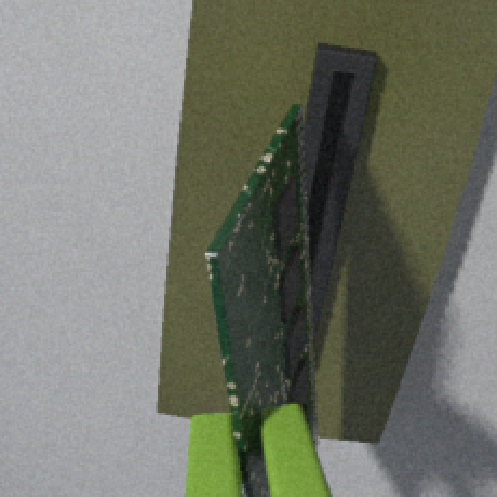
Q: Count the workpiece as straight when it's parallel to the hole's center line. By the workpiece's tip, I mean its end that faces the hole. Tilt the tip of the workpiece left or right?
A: Left
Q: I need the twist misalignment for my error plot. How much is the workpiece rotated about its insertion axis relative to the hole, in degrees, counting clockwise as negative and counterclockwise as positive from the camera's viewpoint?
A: 11.2°
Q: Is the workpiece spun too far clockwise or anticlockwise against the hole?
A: anticlockwise
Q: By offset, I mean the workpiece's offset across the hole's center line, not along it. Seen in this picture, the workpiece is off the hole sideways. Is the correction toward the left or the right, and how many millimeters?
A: Toward the left, 1.4 mm
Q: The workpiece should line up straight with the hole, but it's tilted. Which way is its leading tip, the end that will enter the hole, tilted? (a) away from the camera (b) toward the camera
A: b
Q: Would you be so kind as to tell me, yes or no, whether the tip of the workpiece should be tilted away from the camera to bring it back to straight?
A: Yes
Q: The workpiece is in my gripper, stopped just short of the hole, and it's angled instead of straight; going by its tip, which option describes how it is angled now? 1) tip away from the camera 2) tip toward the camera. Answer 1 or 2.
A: 2
